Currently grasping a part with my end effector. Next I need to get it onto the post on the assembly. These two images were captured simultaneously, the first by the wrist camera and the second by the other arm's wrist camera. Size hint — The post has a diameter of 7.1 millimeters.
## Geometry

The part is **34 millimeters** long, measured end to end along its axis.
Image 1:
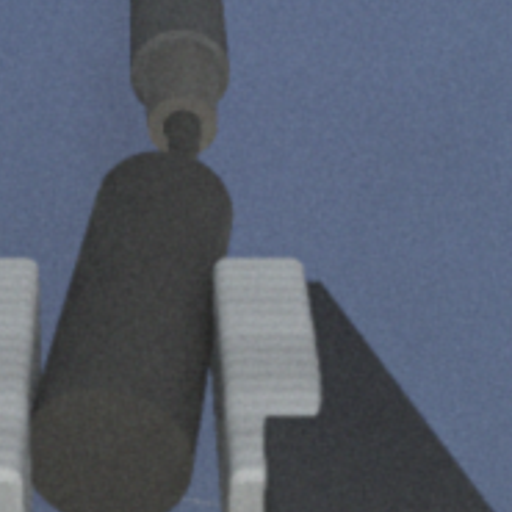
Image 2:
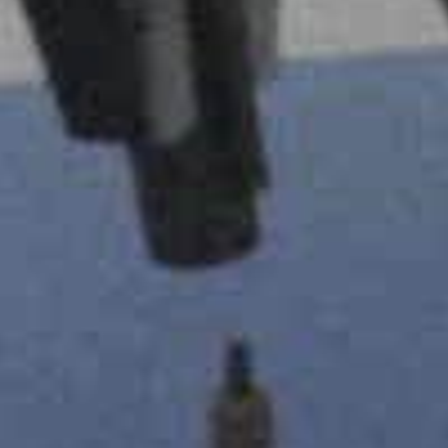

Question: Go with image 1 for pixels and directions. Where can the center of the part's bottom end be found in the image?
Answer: (164, 210)
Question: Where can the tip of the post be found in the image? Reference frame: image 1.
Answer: (184, 162)
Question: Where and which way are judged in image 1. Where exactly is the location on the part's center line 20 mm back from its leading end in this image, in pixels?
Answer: (133, 345)
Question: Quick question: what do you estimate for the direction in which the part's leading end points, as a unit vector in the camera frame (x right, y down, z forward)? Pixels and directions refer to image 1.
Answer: [0.13, -0.52, 0.84]
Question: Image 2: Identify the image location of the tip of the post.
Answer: (237, 342)
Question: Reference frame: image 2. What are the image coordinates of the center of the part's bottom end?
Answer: (205, 246)
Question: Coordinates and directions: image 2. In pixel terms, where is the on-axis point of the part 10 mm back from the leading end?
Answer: (188, 155)
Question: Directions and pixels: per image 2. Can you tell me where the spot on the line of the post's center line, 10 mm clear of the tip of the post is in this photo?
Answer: (232, 250)
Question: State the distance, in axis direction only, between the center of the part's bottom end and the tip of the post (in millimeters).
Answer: 10.9
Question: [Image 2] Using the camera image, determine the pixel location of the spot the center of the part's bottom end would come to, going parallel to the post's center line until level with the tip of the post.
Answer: (210, 346)
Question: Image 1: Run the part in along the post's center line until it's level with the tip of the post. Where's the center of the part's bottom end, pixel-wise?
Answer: (162, 142)
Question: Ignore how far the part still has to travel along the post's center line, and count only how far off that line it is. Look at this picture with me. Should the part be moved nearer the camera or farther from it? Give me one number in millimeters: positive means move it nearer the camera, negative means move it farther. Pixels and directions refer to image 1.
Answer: -2.1 mm
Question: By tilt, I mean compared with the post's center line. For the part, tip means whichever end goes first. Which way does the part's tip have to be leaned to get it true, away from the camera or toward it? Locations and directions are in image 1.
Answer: Toward
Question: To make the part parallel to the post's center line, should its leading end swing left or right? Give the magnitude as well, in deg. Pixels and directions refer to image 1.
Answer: 7° left
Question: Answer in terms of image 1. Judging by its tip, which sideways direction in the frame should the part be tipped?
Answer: Left
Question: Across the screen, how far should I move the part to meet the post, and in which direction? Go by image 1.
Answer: 1.9 mm to the right
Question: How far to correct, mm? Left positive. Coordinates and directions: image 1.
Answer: -1.9 mm
